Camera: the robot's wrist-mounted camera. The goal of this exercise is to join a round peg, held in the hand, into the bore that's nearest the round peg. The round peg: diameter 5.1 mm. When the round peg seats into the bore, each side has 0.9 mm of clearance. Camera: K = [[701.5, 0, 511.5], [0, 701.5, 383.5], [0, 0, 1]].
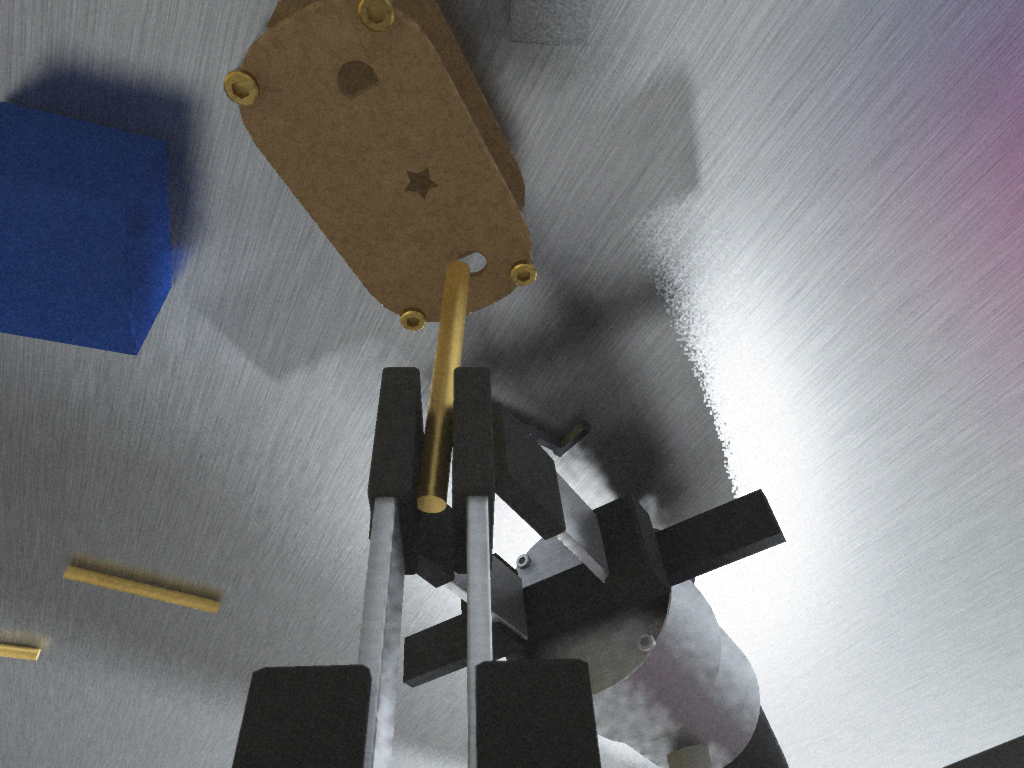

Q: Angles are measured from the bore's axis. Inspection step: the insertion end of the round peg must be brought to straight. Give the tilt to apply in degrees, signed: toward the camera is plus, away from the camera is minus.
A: -3.6°
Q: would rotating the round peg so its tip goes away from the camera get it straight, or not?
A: yes
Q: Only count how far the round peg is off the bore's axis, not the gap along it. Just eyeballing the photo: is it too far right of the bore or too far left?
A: It's too far left.
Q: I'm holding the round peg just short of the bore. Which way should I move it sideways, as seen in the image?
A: Right.
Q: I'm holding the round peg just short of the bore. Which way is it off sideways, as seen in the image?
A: Left.
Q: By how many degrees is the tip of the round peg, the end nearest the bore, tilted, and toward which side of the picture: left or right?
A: 3.9° to the right
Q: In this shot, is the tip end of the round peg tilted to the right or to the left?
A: It's tilted to the right.
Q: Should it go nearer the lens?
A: No
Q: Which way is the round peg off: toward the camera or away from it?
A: Toward the camera, 2.0 mm.
